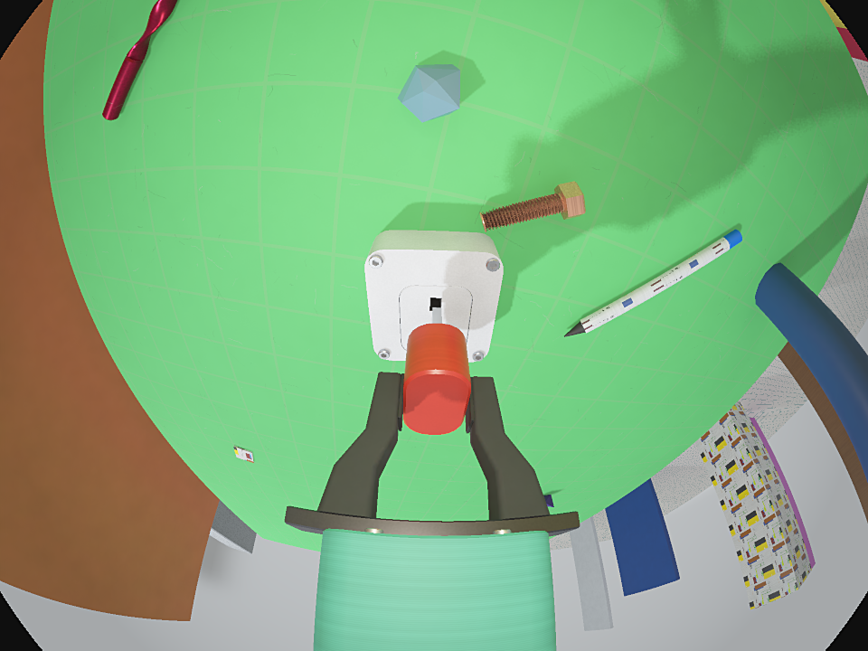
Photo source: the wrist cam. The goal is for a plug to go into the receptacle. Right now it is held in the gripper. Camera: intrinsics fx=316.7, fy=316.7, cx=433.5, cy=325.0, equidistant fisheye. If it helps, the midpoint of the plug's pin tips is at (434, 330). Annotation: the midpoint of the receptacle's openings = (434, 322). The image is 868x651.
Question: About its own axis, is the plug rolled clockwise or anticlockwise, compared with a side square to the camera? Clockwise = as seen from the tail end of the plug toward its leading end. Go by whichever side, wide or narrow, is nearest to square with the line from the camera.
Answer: Clockwise
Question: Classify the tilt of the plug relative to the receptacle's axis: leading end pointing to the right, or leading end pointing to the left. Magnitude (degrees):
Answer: 0 deg
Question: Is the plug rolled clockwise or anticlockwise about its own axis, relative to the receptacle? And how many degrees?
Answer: Clockwise, 2 deg
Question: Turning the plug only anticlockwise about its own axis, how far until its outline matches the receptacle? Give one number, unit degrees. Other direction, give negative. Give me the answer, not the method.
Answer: 2
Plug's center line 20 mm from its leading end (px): (435, 360)
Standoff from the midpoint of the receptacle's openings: 6 mm
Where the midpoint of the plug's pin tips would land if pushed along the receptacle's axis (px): (434, 322)
